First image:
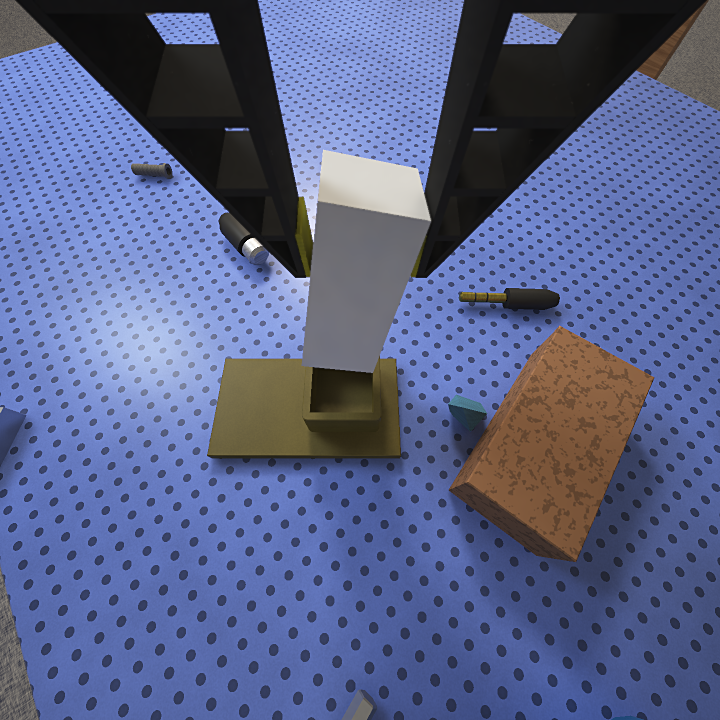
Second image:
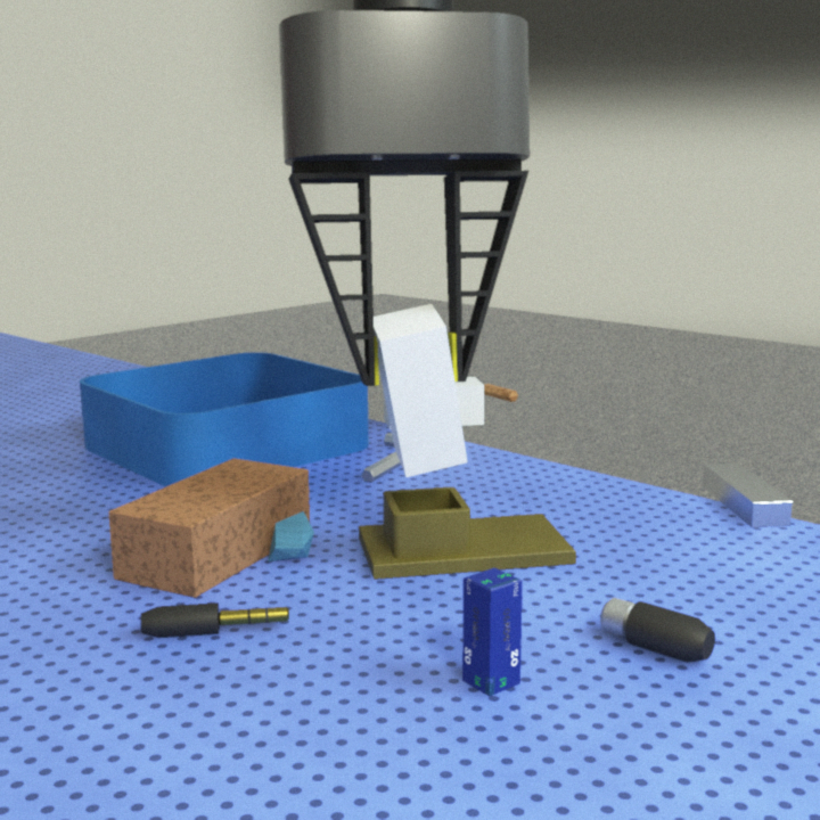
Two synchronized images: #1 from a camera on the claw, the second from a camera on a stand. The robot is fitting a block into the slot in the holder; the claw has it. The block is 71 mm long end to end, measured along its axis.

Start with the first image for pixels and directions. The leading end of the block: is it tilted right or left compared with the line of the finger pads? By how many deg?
11.0° left
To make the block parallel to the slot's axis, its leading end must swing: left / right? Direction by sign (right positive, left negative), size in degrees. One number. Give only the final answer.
12.5
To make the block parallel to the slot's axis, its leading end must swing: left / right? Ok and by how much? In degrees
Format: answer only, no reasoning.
12.5° right
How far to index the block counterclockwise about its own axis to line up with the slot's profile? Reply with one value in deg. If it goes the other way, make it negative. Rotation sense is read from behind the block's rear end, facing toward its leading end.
0.0
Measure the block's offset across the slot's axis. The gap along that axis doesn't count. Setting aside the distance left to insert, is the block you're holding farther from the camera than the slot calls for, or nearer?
Farther
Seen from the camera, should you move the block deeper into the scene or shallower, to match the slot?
Shallower
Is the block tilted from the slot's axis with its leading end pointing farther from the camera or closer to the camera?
closer
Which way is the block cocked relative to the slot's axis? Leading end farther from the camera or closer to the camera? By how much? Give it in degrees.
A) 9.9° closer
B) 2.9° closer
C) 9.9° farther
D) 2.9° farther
A
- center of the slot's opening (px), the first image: [342, 382]
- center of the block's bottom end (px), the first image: [338, 342]
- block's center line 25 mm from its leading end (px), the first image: [347, 301]
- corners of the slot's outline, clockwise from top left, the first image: [313, 355], [372, 355], [373, 412], [309, 412]
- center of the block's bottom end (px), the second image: [430, 455]
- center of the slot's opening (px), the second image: [425, 500]
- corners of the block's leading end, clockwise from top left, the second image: [394, 448], [453, 434], [467, 462], [406, 477]
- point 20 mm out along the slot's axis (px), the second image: [425, 461]
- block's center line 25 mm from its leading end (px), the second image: [422, 410]
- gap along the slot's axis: 25.8 mm
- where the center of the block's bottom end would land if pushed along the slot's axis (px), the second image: [430, 505]
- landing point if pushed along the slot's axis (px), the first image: [341, 366]
